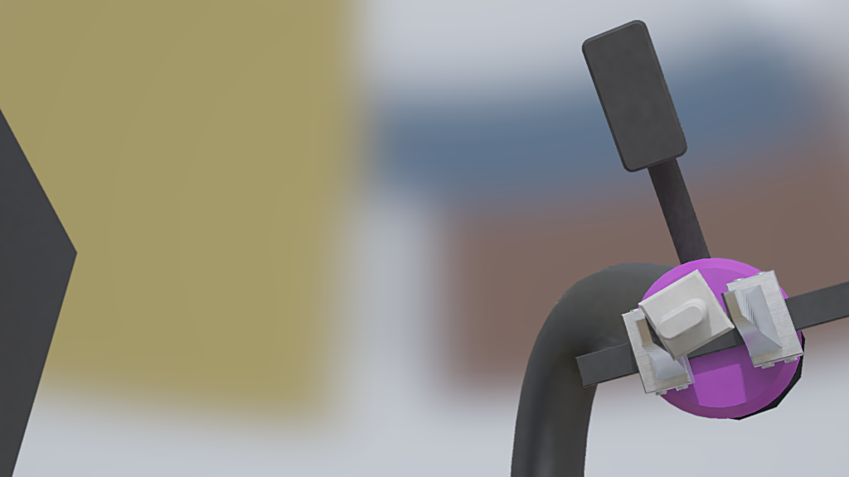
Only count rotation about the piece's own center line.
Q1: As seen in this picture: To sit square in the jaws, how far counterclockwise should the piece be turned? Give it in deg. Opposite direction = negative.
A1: -14

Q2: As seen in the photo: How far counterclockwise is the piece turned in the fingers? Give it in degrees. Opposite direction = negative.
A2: +14

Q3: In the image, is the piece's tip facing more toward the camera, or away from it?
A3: toward

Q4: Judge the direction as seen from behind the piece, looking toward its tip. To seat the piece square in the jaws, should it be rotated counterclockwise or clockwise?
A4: counterclockwise
